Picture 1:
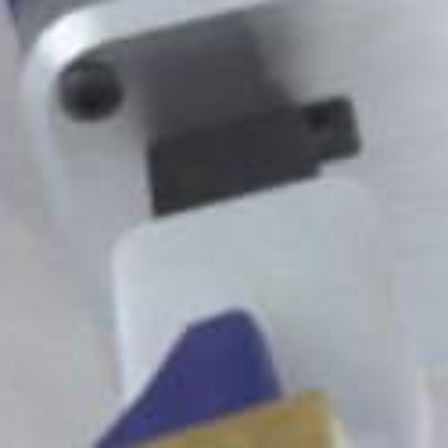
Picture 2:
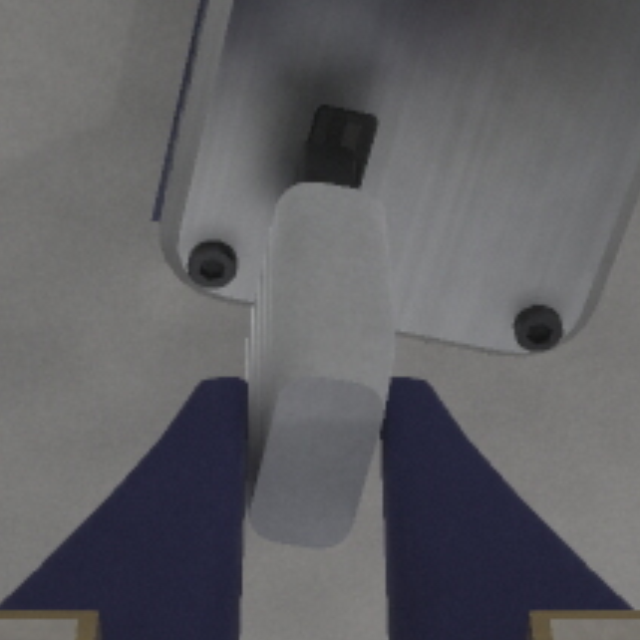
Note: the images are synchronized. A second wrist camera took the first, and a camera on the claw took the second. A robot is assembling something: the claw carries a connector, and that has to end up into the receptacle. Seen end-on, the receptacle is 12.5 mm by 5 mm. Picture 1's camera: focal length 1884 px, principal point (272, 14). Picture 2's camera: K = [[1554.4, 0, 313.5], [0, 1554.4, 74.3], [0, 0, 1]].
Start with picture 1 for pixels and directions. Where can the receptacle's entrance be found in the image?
(270, 144)

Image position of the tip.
(229, 146)

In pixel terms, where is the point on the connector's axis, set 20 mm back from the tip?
(262, 324)

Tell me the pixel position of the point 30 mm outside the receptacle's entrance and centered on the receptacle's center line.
(332, 429)

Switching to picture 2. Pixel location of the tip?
(315, 200)

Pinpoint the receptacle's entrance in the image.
(331, 173)

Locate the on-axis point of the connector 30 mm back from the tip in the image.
(315, 412)

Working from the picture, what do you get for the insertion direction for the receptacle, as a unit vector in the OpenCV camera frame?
[0.00, -0.44, 0.90]

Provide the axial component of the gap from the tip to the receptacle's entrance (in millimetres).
0 mm

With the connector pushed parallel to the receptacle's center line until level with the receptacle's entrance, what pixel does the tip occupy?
(315, 199)

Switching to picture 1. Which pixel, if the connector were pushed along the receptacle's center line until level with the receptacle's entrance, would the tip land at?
(229, 145)

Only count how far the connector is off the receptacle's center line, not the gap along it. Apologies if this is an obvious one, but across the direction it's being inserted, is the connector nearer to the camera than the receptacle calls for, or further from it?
nearer

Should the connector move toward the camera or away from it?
away

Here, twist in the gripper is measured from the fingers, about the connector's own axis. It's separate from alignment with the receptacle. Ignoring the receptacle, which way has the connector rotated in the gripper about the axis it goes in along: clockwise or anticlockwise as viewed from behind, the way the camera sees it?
clockwise

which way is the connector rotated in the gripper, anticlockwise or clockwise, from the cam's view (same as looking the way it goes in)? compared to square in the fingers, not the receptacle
clockwise

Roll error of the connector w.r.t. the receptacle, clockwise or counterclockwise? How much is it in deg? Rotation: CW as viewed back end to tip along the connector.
counterclockwise, 1 deg
